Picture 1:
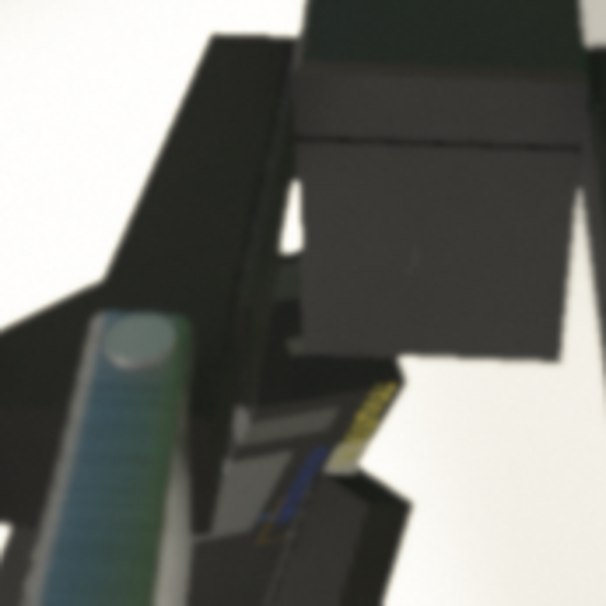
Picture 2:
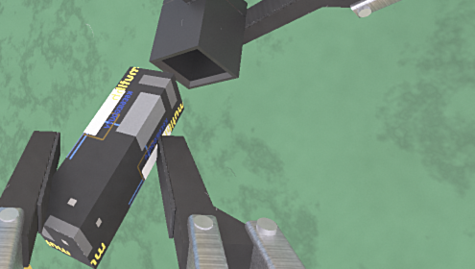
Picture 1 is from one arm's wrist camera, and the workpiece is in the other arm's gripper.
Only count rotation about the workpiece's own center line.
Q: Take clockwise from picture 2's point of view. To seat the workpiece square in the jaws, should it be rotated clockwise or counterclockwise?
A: clockwise
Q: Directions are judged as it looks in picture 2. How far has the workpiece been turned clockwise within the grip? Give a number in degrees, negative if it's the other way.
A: -22
